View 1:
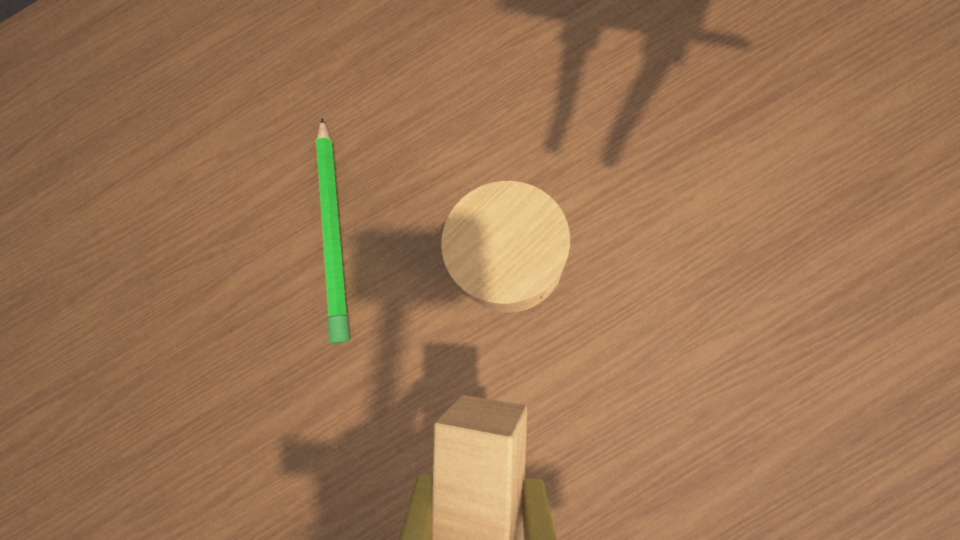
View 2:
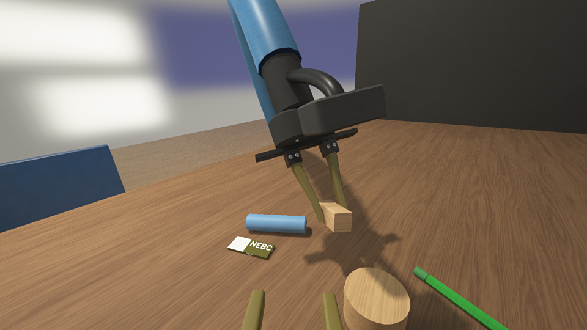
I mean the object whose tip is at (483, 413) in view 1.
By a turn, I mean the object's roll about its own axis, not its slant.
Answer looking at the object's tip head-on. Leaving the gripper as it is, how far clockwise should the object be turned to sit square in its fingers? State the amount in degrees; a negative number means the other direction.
-17
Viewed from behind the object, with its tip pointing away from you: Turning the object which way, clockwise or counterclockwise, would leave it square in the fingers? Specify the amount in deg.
17° clockwise
